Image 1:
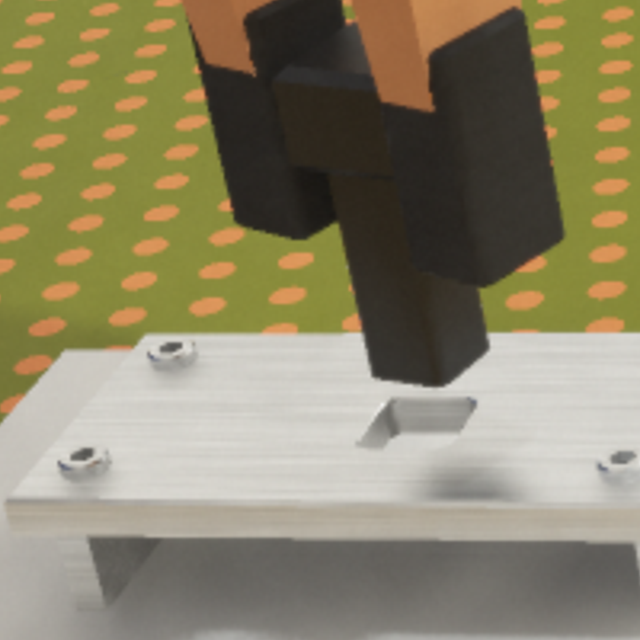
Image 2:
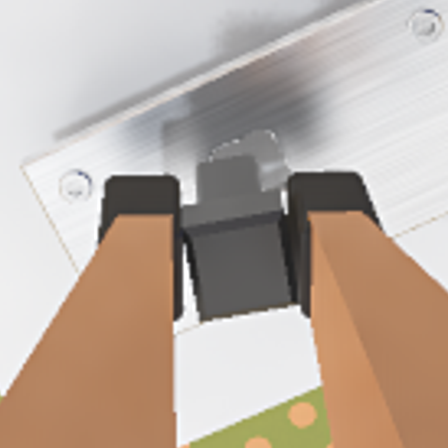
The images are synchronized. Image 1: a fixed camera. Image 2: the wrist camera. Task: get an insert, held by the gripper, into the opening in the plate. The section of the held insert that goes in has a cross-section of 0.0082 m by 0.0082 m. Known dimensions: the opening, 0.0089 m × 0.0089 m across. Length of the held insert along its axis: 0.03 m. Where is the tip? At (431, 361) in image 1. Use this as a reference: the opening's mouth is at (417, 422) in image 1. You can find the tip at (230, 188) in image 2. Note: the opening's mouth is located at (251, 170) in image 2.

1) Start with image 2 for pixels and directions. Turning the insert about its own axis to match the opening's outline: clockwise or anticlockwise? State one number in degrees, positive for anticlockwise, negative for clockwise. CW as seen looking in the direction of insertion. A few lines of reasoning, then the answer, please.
Across its tip, its midline runs from (198, 193) to (262, 182)
Matched to the opening, that would run from (201, 201) to (259, 174)
So it's rolled about 15° clockwise
=> 15

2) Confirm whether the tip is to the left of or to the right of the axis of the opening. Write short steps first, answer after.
Tip at (230, 188), opening at (251, 170)
Gap along the axis ≈ 6.7 mm
Pushed straight in, it lands at (228, 172)
Its miss has a component of 23.9 px to the left
Scale that way ≈ 7.64 px/mm
Offset = 23.9 / 7.64 = 3.1 mm
=> left
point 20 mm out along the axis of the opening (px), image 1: (374, 220)
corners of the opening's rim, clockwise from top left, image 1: (387, 397), (480, 397), (448, 448), (353, 447)
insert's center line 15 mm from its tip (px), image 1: (399, 206)
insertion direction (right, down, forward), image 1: [0.11, 0.88, 0.47]
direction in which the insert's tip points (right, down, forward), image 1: [0.11, 0.88, 0.47]
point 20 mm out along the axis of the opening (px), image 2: (261, 218)
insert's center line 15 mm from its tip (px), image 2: (235, 226)
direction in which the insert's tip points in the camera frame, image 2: [-0.01, -0.32, 0.95]
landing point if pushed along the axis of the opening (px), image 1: (444, 428)
